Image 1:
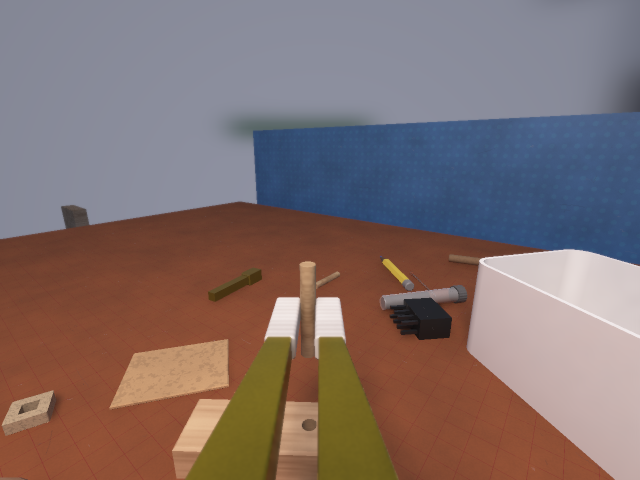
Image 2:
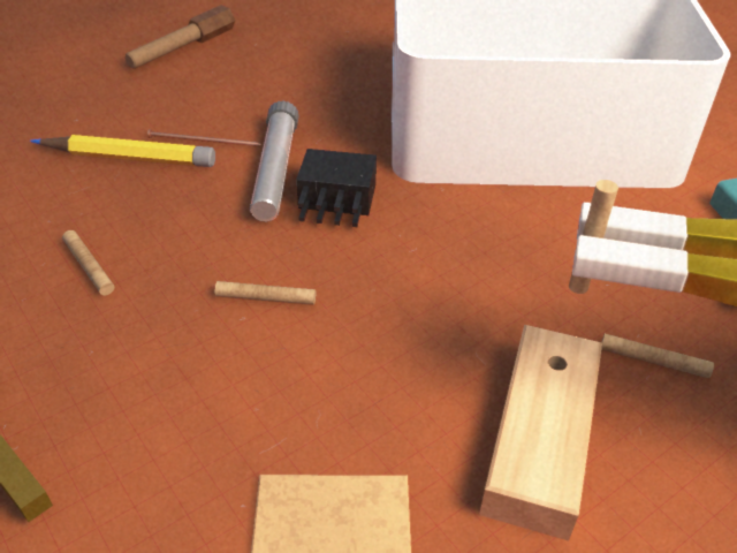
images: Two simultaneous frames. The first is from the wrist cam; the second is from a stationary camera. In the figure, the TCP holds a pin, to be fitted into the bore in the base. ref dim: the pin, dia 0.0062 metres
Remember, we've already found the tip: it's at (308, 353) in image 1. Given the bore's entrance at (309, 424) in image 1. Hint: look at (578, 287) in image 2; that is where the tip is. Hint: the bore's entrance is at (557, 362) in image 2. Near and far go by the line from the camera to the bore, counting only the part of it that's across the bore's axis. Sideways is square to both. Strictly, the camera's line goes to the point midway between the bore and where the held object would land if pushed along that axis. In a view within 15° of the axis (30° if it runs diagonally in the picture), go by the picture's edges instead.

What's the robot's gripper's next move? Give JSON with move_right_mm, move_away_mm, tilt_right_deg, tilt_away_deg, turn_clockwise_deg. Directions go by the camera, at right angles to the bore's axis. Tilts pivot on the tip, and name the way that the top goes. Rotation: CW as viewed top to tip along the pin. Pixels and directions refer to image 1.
{"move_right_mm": 0.0, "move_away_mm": -0.1, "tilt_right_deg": 0, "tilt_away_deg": 0, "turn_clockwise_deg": 0}
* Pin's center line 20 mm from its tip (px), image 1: (308, 311)
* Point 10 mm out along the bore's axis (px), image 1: (309, 406)
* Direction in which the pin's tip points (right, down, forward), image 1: [0.00, 0.96, 0.28]
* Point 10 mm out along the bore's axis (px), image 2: (562, 344)
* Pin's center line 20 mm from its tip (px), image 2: (591, 239)
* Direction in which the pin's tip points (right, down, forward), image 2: [-0.02, 0.72, 0.69]
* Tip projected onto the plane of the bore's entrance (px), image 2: (557, 362)
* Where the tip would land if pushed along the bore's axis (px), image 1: (309, 424)
